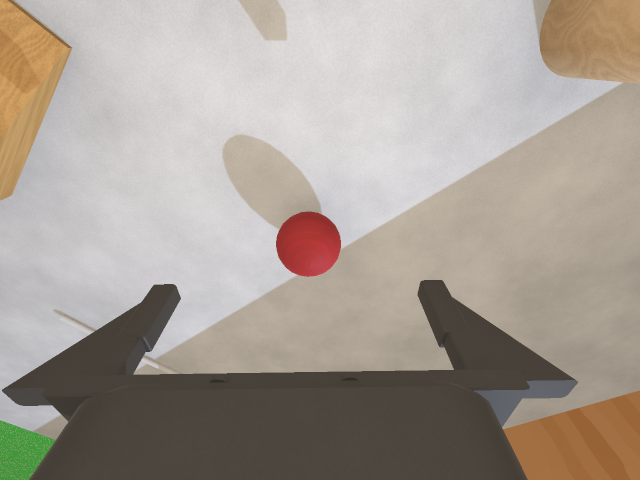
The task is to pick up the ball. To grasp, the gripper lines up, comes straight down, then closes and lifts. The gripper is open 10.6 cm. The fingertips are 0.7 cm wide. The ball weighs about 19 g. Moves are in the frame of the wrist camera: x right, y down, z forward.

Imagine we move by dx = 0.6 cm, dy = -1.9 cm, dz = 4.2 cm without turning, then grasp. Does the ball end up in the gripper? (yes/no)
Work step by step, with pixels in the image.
Open fingertips: [224, 246] and [403, 243]
Their height above the table: 2.3 cm
Way in: clear.
The fingers overlap it by 1.6 cm from their tips.
Width at the pads: 3.7 cm
Once gripped, the pads press on it about 10° from head-on.
Weight: about 19 g
Center of mass: [308, 244], 0.2 cm horizontally from the middle of where it's gripped
The pads can hold that.
Answer: yes

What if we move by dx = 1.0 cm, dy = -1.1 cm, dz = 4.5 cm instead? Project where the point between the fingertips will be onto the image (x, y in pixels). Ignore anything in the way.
[321, 258]

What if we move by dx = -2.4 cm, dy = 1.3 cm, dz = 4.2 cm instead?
[262, 300]
